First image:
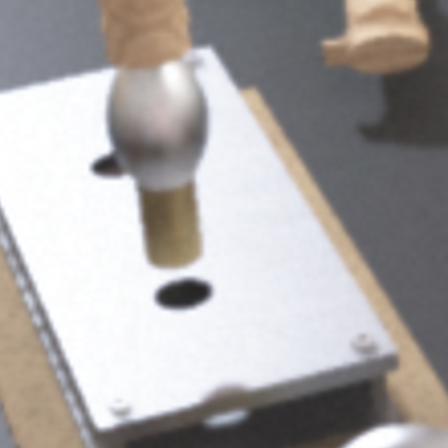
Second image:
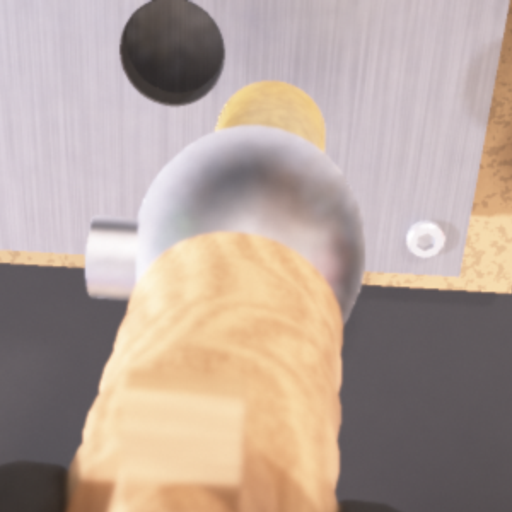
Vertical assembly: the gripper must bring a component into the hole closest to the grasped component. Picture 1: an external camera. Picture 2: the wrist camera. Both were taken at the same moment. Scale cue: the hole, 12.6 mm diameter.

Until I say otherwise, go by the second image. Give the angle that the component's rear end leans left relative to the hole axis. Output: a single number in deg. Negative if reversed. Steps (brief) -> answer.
Tip at (271, 135)
50 mm back along its center line: (229, 357)
If it were straight, that would be at (254, 369)
The difference has a component of 27.5 px left
At about 12.93 px/mm, that's 27.5 / 12.93 = 2.1 mm
Its rear end leans asin(2.1 / 50) = 2° that way, so its tip points right
So: 2
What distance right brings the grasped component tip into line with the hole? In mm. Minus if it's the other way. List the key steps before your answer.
Tip at (271, 135), hole at (172, 53)
Gap along the axis ≈ 17.2 mm
Pushed straight in, it lands at (274, 84)
Its miss has a component of 106.4 px right
Scale that way ≈ 8.12 px/mm
Offset = 106.4 / 8.12 = 13.1 mm
So: -13.1
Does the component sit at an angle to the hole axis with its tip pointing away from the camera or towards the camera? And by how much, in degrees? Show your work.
Tip at (271, 135)
50 mm back along its center line: (229, 357)
If it were straight, that would be at (254, 369)
The difference has a component of 6.4 px towards the camera
At about 11.18 px/mm, that's 6.4 / 11.18 = 0.6 mm
Its rear end leans asin(0.6 / 50) = 1° that way, so its tip points away from the camera
So: Away, 1°
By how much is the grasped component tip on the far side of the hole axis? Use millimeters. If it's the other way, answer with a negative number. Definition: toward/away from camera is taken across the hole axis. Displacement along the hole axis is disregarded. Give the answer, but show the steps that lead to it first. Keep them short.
The second image: tip at (271, 135), hole at (172, 53)
The first image: tip at (174, 256), hole at (183, 294)
Let g be the gap along the axis, d the offset away from the second image's camera, and s the offset to the right in the second image
s ≈ 13.1 mm
In the second image it looks 4.5 mm out along the axis: 0.3 g + 0.94 d - 0.14 s = 4.5
In the first image it looks 7.8 mm out along the axis: 0.85 g - 0.02 d - 0.53 s = 7.8
Solving: g = 17.4 mm, d = 1.2 mm
So: 1.2
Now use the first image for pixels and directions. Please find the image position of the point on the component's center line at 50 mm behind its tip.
(146, 32)
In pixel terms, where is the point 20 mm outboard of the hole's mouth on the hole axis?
(172, 211)
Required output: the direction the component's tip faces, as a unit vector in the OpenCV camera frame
[0.10, 0.94, 0.34]
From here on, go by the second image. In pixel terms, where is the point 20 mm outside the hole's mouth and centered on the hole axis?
(155, 109)
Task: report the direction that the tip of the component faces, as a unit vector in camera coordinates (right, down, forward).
[0.10, -0.60, 0.79]
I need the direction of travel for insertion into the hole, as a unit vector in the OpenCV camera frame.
[0.06, -0.62, 0.78]
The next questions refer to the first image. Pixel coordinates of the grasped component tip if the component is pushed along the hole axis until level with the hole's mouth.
(184, 328)
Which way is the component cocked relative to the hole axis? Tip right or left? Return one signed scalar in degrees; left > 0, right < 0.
1
